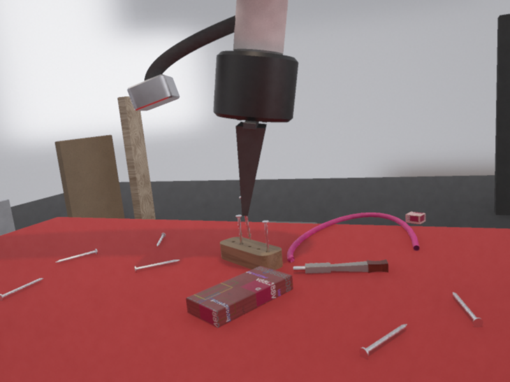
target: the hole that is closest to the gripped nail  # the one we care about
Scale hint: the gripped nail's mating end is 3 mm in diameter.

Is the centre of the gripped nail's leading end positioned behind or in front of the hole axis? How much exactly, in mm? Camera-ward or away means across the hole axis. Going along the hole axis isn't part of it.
Can't tell exactly from this view: somewhere between 14.0 mm in front and 1.0 mm behind. I'd look again from closer, or from another side.

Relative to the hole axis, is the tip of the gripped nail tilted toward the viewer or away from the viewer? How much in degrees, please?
Unclear from this view: somewhere between 8° toward and 23° away. A closer look or another angle would help.
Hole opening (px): (249, 246)
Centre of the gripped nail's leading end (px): (250, 240)
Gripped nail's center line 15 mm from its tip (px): (247, 227)
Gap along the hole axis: 7.0 mm
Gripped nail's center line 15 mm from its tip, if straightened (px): (249, 226)
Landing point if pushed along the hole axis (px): (251, 246)
